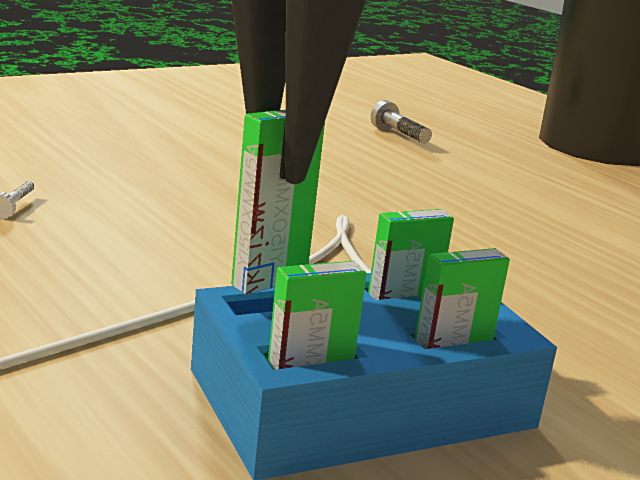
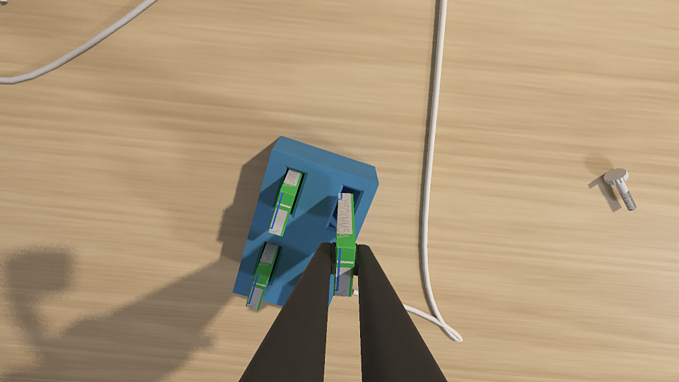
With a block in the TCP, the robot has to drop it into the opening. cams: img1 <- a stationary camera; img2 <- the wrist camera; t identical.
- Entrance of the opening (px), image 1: x=272, y=300
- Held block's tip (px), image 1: x=269, y=282
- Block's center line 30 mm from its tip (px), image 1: x=278, y=195
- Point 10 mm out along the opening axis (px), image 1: x=274, y=273
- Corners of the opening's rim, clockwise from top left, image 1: x=227, y=297, x=304, y=290, x=316, y=304, x=237, y=312
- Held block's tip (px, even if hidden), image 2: x=344, y=213
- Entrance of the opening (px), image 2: x=344, y=210
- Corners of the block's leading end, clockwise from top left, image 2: x=339, y=193, x=352, y=194, x=349, y=232, x=337, y=231
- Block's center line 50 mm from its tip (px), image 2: x=344, y=264
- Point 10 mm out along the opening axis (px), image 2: x=344, y=218
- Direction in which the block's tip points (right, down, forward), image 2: [0.01, -0.38, 0.92]
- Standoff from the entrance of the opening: 7.0 mm
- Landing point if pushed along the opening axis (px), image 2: x=344, y=207
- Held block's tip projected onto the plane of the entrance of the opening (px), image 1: x=267, y=302
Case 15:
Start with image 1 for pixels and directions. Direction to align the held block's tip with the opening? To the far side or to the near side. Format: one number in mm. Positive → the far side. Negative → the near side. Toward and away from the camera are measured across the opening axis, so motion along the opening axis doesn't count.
1.0
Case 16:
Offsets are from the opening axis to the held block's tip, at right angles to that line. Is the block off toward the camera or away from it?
toward
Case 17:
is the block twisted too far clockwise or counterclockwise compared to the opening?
counterclockwise
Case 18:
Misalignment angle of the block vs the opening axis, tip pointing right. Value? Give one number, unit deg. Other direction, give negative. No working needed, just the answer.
0
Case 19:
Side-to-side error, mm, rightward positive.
-1.4 mm
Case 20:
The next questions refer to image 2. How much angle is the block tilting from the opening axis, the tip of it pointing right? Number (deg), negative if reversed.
0
